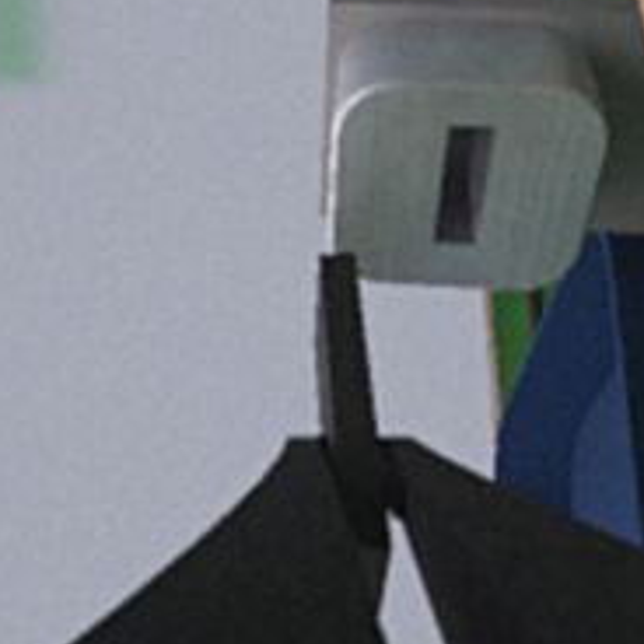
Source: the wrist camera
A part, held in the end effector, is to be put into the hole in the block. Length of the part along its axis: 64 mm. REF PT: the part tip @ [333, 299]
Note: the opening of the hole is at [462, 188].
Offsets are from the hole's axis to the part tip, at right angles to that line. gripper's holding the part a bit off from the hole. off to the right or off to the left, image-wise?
to the left
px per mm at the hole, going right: 5.4
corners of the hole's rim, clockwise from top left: [448, 125], [496, 127], [476, 245], [432, 243]
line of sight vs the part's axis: 43°
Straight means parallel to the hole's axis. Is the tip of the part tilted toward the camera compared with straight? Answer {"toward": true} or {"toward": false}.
{"toward": true}
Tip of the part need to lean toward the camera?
No
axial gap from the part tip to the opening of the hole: 8.3 mm
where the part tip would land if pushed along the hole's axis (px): [335, 274]
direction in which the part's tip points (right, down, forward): [-0.01, -0.71, 0.70]
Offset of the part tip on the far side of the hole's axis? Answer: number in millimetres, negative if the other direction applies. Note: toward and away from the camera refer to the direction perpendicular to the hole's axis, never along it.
19.7
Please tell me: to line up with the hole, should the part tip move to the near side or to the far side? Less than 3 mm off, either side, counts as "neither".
near side
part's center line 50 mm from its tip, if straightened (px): [318, 496]
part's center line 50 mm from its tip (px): [354, 511]
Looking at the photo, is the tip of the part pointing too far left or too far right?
It's pointing too far left.
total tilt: 8°
